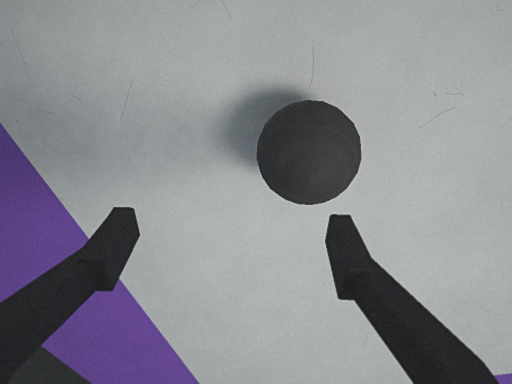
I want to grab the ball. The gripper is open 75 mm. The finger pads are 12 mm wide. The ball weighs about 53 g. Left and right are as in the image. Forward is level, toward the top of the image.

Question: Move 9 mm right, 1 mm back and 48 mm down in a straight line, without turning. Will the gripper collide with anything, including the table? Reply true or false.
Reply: true
